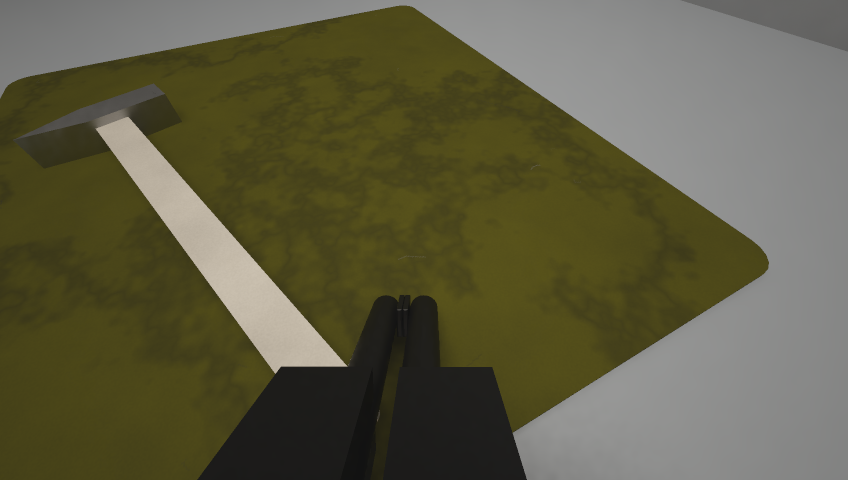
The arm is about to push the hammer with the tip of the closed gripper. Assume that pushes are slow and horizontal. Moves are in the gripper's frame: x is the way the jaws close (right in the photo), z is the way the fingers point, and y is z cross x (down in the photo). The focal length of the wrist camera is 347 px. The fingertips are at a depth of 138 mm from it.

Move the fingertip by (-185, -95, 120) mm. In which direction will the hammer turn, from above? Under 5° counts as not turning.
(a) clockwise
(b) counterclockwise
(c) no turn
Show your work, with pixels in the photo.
The push goes from (405, 307) to (145, 106).
In the photo, it goes mostly left.
The center of mass is at (128, 136).
The push's line passes above the center of mass.
Pushing left, above the center of mass, turns it counterclockwise.
Answer: b
